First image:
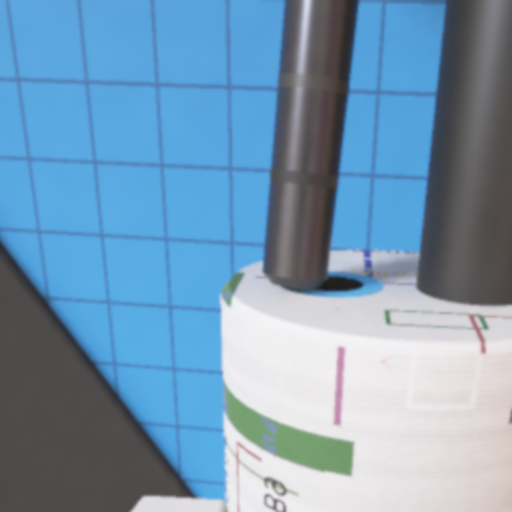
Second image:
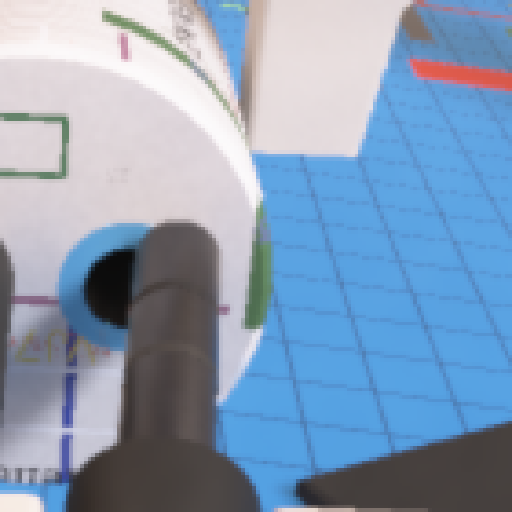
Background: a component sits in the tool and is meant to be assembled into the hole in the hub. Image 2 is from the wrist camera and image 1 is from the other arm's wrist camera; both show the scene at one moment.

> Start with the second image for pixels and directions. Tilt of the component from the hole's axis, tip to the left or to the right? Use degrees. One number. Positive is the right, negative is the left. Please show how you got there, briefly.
Tip at (178,251)
20 mm back along its center line: (168,412)
If it were straight, that would be at (194,376)
The difference has a component of 28.4 px to the left
At about 15.72 px/mm, that's 28.4 / 15.72 = 1.8 mm
Its rear end leans asin(1.8 / 20) = 5° that way, so its tip points to the right
Answer: 5
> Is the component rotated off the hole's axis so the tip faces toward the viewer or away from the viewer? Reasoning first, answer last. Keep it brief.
If it were straight, the component would be seen about 23° from end-on
It's seen about 31° from end-on
Its rear end leans 31 - 23 = 8° away from the viewer, so its tip points toward the viewer
Answer: Toward
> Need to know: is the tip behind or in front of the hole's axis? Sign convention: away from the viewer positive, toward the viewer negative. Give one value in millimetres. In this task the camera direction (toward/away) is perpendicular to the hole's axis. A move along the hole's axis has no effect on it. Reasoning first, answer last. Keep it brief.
The second image: tip at (178,251), hole at (127,288)
The first image: tip at (293,285), hole at (330,283)
Let g be the gap along the axis, d the offset away from the second image's camera, and s the offset to the right in the second image
s ≈ 4.0 mm
In the second image it looks -2.5 mm out along the axis: 0.42 g + 0.91 d - 0.04 s = -2.5
In the first image it looks -0.3 mm out along the axis: 0.97 g + 0.24 d - 0.03 s = -0.3
Solving: g = 0.5 mm, d = -2.8 mm
Answer: -2.8
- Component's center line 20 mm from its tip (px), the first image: (317,48)
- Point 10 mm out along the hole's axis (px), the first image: (335,176)
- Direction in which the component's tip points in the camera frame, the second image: [0.12, -0.62, 0.78]
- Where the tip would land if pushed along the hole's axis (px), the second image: (178,248)
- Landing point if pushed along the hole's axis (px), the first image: (293,290)
